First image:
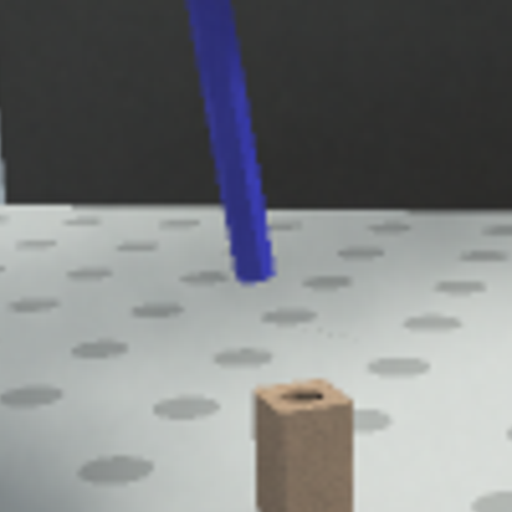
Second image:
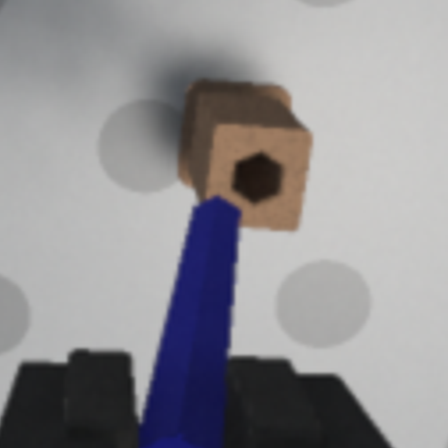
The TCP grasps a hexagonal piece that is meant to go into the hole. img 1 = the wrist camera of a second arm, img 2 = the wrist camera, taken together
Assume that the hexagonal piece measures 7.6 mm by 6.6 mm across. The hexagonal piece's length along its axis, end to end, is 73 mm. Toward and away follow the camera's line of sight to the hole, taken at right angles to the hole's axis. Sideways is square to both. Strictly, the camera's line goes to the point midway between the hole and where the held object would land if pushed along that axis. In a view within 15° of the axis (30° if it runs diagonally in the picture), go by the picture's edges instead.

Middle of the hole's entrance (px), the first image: (302, 395)
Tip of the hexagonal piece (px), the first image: (255, 277)
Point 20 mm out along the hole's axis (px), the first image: (299, 295)
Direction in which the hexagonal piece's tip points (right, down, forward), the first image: [0.19, 0.90, 0.40]
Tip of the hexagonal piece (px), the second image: (216, 220)
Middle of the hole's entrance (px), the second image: (257, 178)
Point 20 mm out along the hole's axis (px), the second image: (276, 211)
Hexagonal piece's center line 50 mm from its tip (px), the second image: (193, 362)
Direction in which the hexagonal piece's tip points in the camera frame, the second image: [0.25, -0.28, 0.93]
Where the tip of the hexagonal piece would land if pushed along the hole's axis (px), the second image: (200, 178)
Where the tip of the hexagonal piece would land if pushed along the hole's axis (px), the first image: (260, 402)

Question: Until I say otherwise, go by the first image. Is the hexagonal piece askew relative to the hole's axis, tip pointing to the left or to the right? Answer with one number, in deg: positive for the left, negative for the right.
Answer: -7

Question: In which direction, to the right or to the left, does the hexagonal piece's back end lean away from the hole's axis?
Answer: Left

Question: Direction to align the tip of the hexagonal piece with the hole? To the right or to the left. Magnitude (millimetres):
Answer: Right, 8.2 mm

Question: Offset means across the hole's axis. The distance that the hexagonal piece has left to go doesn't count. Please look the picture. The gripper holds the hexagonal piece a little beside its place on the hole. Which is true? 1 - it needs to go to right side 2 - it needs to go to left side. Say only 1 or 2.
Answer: 1

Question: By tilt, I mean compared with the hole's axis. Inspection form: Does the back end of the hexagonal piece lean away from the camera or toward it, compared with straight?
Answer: The back end leans 4° toward the camera.

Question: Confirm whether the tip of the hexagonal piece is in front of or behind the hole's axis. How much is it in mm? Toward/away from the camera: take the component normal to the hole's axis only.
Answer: In front, 3.7 mm
